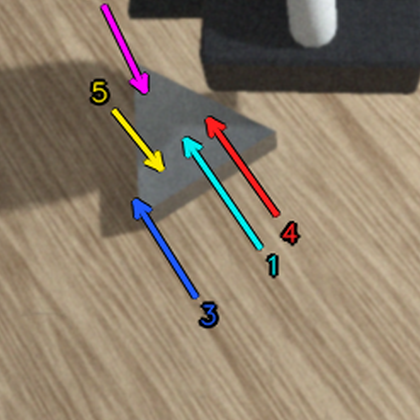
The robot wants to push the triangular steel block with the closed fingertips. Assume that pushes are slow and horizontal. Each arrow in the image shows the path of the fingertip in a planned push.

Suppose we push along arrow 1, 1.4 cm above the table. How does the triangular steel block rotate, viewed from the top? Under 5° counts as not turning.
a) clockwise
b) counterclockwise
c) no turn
c

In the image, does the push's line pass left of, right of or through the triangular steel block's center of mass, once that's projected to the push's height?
Through it

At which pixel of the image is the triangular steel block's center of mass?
(185, 141)

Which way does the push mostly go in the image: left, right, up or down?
up

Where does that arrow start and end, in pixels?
From (259, 247) to (186, 140)
